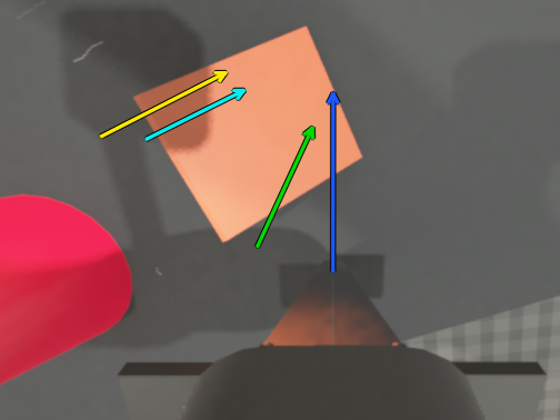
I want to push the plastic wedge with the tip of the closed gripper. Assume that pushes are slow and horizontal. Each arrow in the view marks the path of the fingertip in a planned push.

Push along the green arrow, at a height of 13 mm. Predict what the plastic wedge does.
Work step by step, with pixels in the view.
The push goes from (257, 246) to (312, 128).
In the view, it goes mostly up.
The center of mass is at (250, 138).
The push's line passes right of the center of mass.
Pushing up, right of the center of mass, turns it counterclockwise.
Answer: It slides, and turns counterclockwise by about 35° (seen from above).
